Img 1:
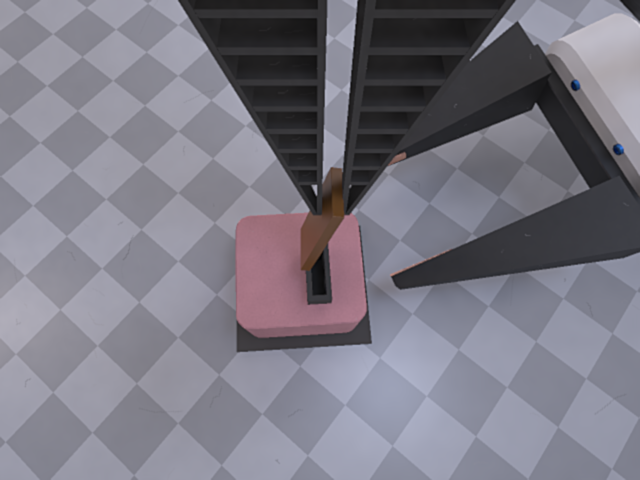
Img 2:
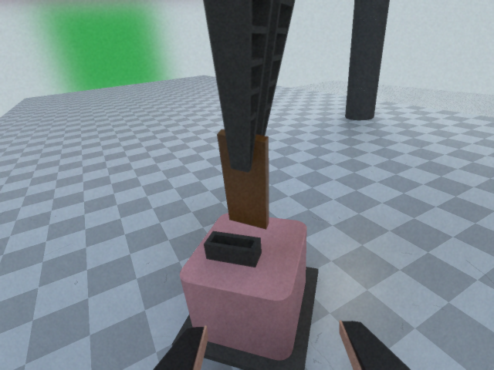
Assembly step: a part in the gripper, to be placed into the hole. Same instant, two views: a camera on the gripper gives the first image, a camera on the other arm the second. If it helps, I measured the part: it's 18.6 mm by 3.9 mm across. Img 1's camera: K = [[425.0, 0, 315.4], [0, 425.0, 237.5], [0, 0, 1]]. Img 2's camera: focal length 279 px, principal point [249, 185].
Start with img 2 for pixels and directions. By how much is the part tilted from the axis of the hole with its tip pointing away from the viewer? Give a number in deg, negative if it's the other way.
15.2
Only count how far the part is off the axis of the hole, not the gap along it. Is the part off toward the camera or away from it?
away
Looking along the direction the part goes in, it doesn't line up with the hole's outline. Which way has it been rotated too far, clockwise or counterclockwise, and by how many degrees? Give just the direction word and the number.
clockwise 3.5
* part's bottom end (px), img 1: [304, 249]
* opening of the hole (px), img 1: [318, 271]
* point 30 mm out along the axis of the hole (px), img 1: [319, 251]
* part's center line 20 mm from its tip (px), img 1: [316, 229]
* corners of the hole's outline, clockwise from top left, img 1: [309, 248], [323, 248], [326, 294], [312, 295]
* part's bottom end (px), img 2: [248, 221]
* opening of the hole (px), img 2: [232, 240]
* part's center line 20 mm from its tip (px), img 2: [246, 191]
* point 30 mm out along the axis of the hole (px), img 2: [225, 185]
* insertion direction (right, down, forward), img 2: [0.07, 0.89, 0.45]
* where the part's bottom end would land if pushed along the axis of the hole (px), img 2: [250, 236]
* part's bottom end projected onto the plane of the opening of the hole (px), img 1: [305, 255]
